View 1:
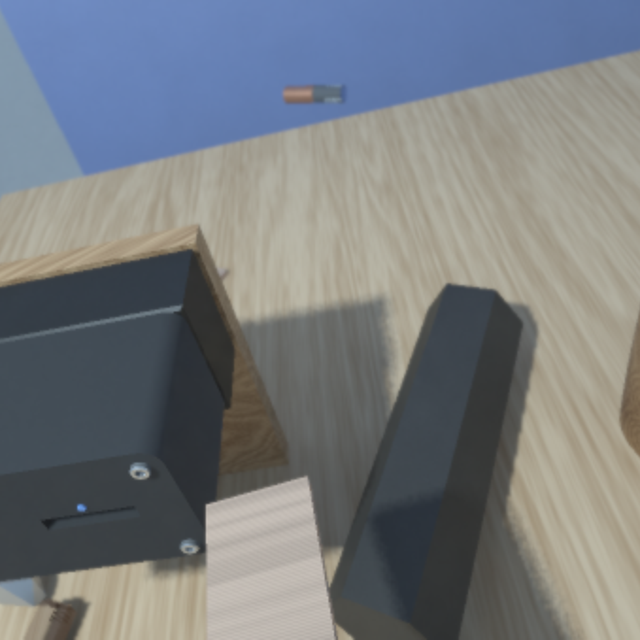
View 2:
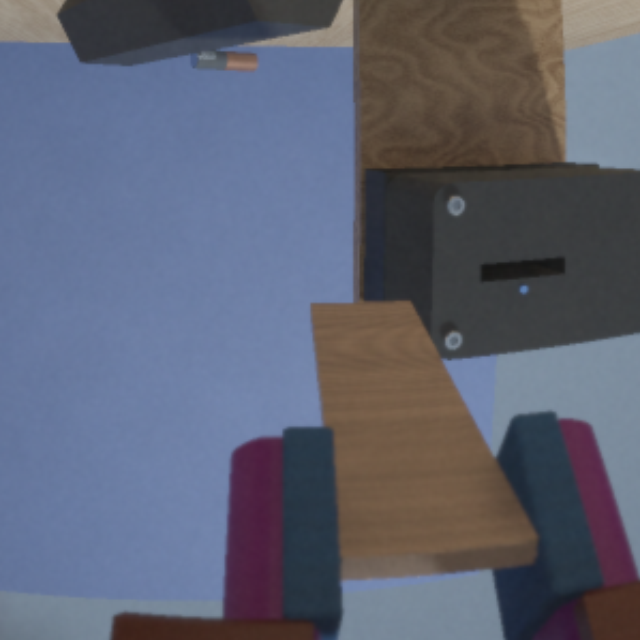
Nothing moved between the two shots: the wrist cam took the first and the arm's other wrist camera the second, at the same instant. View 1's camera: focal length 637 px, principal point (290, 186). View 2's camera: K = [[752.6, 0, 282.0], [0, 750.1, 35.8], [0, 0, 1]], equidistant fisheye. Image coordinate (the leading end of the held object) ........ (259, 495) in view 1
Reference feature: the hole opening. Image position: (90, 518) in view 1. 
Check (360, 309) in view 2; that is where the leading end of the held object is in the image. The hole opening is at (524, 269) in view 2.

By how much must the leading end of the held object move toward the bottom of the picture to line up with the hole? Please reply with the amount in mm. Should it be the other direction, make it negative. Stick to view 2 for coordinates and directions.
-6.0

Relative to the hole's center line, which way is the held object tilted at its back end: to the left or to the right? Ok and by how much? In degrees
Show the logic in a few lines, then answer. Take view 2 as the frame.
Tip at (360, 309)
50 mm back along its center line: (389, 402)
If it were straight, that would be at (429, 374)
The difference has a component of 37.8 px to the left
At about 5.7 px/mm, that's 37.8 / 5.7 = 6.6 mm
Its back end leans asin(6.6 / 50) = 8° that way, so its tip points to the right
Final answer: left, 8°

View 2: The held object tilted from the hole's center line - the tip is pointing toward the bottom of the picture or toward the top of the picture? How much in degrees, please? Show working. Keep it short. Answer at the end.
Tip at (360, 309)
50 mm back along its center line: (389, 402)
If it were straight, that would be at (429, 374)
The difference has a component of 25.2 px toward the bottom of the picture
At about 5.4 px/mm, that's 25.2 / 5.4 = 4.7 mm
Its back end leans asin(4.7 / 50) = 5° that way, so its tip points toward the top of the picture
Final answer: up, 5°

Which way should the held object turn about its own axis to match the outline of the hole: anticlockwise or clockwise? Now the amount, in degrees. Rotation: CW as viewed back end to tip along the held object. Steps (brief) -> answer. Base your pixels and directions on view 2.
Across its tip, its midline runs from (310, 310) to (409, 308)
Matched to the hole, that would run from (310, 310) to (409, 308)
So it's rolled about 0°
Final answer: 0°
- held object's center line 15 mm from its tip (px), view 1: (264, 561)
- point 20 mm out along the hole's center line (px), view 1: (67, 611)
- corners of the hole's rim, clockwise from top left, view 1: (40, 520), (134, 506), (141, 516), (48, 530)
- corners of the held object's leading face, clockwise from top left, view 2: (310, 302), (410, 300), (409, 316), (310, 318)
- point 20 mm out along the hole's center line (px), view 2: (561, 283)
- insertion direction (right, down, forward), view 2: [-0.13, 0.13, 0.98]
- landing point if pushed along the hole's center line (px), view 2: (356, 305)
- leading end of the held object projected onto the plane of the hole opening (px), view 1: (259, 477)

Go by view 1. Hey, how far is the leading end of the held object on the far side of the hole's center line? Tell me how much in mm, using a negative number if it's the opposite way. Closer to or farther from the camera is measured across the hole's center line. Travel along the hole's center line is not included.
-23.2

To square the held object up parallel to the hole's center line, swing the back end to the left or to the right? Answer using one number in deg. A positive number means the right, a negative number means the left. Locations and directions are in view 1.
-5

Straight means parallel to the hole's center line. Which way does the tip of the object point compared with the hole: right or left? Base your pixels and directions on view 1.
Left
